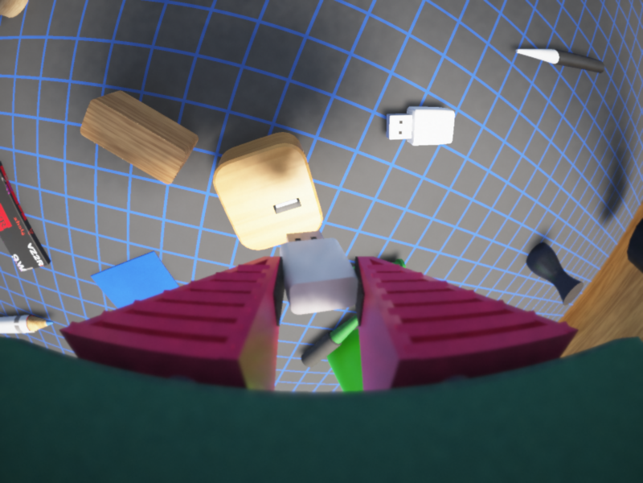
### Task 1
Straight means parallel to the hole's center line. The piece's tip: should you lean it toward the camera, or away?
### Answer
toward
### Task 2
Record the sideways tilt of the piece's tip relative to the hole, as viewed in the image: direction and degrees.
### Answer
Left, 3°
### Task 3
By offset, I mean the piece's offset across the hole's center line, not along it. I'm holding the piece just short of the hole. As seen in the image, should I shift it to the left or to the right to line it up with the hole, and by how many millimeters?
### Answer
To the left, 4.1 mm
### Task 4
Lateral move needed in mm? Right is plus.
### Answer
-4.1 mm
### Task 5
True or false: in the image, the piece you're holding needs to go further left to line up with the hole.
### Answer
True
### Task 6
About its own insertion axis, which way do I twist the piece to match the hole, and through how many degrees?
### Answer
Counterclockwise, through 15 degrees.
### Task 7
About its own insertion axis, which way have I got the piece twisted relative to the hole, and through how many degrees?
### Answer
Clockwise, through 15 degrees.
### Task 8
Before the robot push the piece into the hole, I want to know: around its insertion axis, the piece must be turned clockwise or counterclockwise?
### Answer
Counterclockwise
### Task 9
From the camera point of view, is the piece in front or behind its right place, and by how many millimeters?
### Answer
In front, 3.6 mm
